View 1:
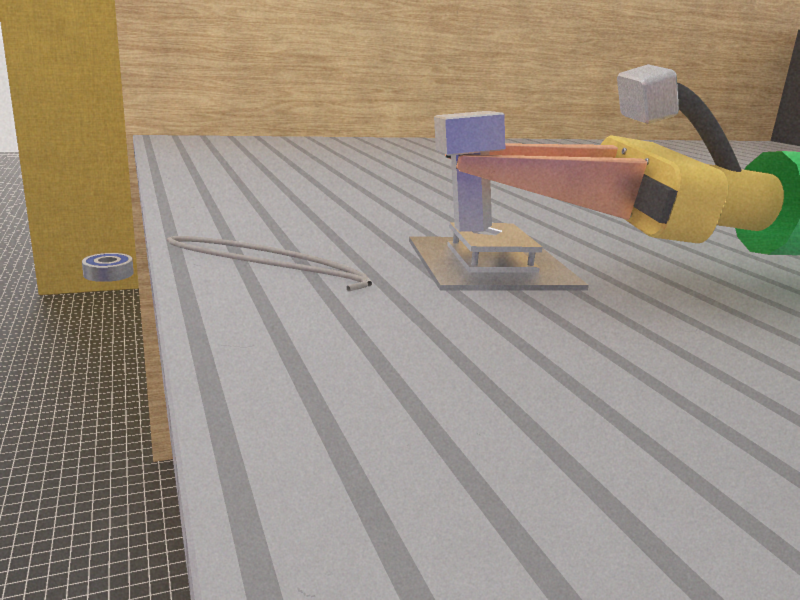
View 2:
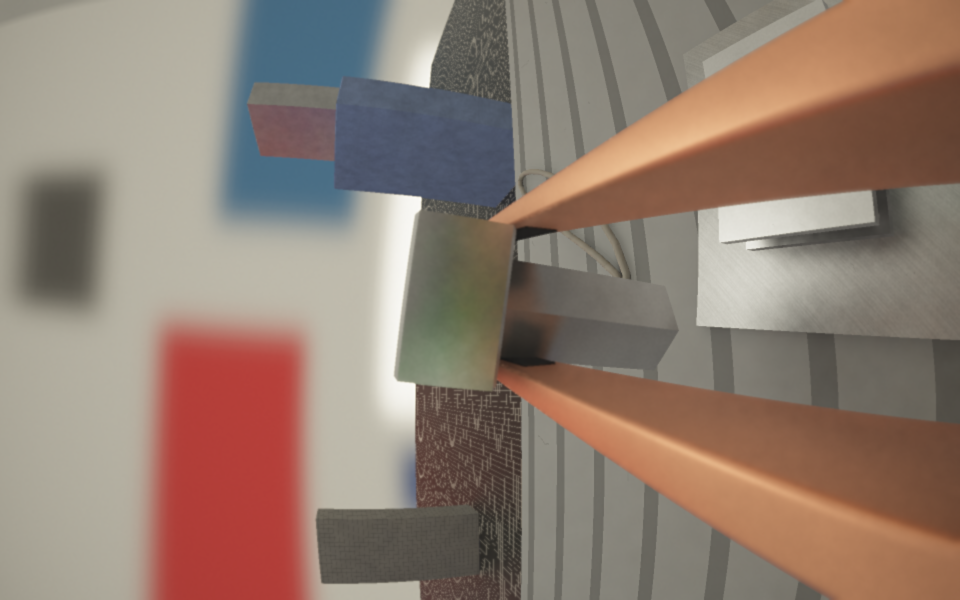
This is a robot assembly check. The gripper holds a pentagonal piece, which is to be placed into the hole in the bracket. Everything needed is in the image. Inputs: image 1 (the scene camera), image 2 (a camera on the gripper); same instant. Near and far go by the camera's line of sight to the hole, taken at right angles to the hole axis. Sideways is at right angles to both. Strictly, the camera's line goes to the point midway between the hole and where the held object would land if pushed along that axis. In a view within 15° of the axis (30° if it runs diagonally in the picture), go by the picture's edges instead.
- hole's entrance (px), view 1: (485, 230)
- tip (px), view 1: (472, 227)
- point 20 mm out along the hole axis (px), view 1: (487, 206)
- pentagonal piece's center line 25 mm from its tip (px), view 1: (471, 191)
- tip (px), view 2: (652, 327)
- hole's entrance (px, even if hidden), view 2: (762, 98)
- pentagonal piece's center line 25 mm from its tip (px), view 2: (582, 318)
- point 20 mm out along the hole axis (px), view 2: (723, 73)
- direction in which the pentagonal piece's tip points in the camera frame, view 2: [0.97, 0.13, 0.20]
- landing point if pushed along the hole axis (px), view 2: (697, 328)
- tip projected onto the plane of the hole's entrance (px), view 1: (469, 257)
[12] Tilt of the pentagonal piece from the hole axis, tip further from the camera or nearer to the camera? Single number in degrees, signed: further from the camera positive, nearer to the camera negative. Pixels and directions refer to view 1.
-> -2
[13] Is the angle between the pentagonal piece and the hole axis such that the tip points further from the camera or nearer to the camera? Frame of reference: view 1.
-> nearer
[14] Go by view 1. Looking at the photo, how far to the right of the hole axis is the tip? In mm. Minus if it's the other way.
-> -9.3
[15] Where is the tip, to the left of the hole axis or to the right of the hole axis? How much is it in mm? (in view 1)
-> 9.3 mm left
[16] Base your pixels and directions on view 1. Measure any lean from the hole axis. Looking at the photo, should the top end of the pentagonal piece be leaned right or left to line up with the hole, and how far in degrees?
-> Right, 8°
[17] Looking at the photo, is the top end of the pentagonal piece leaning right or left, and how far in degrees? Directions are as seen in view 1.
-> Left, 8°
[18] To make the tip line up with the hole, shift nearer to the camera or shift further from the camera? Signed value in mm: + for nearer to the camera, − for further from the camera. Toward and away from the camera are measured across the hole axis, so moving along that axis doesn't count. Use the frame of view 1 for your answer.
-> -80.1
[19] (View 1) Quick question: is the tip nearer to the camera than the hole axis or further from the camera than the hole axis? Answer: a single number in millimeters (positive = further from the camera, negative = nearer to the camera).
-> -80.1
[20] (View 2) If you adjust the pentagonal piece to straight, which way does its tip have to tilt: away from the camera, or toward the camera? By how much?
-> Away from the camera, 8 degrees
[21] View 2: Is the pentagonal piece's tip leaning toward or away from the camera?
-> It's leaning toward the camera.
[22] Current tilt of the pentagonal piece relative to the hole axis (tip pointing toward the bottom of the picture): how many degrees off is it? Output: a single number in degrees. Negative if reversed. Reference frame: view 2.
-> 1
